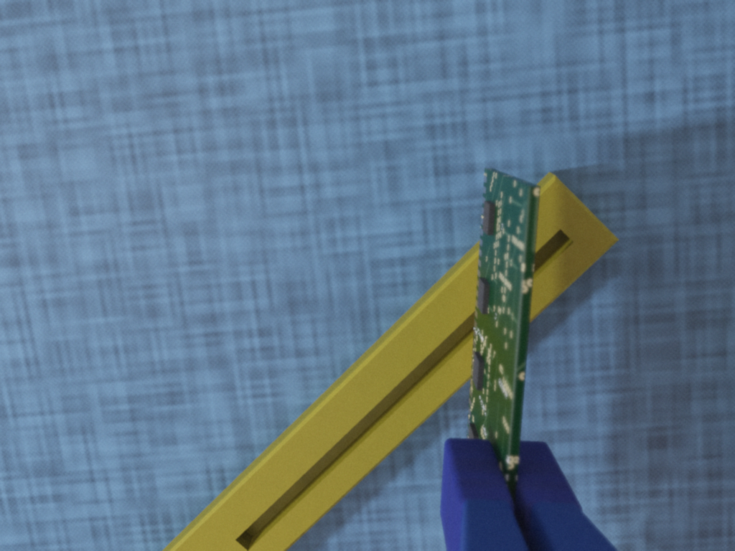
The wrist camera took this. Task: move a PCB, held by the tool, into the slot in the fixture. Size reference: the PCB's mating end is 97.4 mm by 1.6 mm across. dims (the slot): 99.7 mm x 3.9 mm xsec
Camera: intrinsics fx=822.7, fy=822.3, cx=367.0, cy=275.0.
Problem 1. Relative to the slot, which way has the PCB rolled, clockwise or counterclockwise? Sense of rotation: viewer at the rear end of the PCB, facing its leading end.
counterclockwise
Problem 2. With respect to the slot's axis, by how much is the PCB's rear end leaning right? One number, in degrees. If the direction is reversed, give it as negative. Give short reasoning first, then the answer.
Leading end at [472, 411]
10 mm back along its center line: [478, 430]
If it were straight, that would be at [476, 432]
The difference has a component of 2.0 px right
At about 5.32 px/mm, that's 2.0 / 5.32 = 0.4 mm
Its rear end leans asin(0.4 / 10) = 2° that way, so its leading end points left
Answer: 2
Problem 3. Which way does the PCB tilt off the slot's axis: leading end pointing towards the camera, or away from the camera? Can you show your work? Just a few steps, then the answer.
Leading end at [472, 411]
10 mm back along its center line: [478, 430]
If it were straight, that would be at [476, 432]
The difference has a component of 2.1 px towards the camera
At about 4.92 px/mm, that's 2.1 / 4.92 = 0.4 mm
Its rear end leans asin(0.4 / 10) = 2° that way, so its leading end points away from the camera
Answer: away
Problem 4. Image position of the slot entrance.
[395, 398]
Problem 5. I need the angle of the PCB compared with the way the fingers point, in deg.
0 degrees
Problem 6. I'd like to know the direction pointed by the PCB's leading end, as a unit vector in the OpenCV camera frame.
[0.01, -0.18, 0.98]
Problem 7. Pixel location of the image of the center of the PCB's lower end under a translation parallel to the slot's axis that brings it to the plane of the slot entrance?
[467, 392]
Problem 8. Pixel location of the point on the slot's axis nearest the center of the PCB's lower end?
[395, 418]
